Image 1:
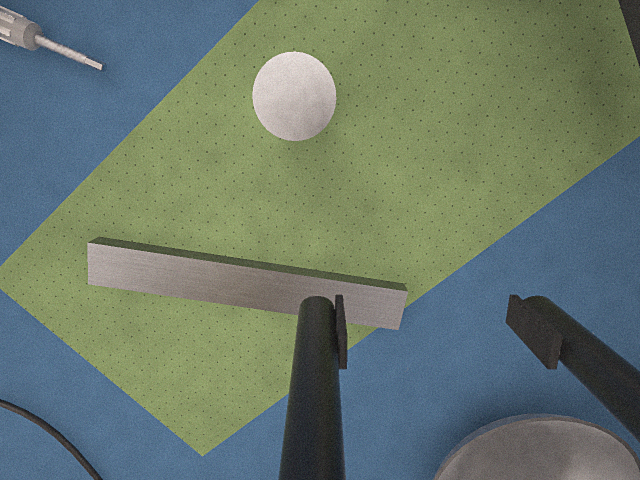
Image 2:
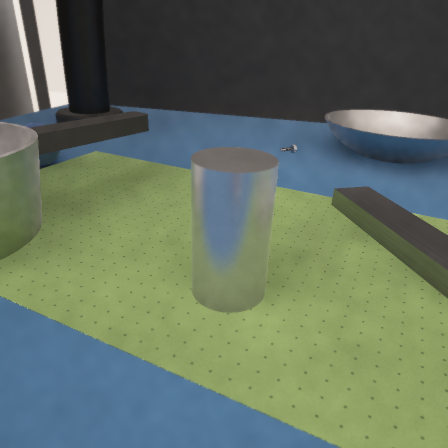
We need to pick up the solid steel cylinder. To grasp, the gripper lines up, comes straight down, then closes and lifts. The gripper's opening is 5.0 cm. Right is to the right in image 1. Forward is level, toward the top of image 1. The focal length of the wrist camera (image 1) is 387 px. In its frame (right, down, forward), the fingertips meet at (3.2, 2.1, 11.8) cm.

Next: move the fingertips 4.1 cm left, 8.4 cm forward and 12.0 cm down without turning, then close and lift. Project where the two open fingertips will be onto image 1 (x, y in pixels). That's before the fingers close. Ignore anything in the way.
(258, 63) and (351, 62)

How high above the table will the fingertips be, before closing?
3.1 cm

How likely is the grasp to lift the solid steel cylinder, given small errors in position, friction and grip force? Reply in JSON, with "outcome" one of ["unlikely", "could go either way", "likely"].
{"outcome": "unlikely"}

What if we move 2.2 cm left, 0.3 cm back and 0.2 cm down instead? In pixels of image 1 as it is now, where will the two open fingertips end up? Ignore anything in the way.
(271, 314) and (431, 313)

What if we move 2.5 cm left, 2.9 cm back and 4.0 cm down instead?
(277, 325) and (394, 325)

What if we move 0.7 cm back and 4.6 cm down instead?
(336, 271) and (454, 271)

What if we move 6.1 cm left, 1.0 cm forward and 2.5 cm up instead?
(89, 318) and (300, 318)

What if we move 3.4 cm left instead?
(230, 308) and (394, 307)

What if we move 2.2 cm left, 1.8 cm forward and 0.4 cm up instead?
(266, 255) and (443, 255)

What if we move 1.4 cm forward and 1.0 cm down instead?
(341, 252) and (498, 252)
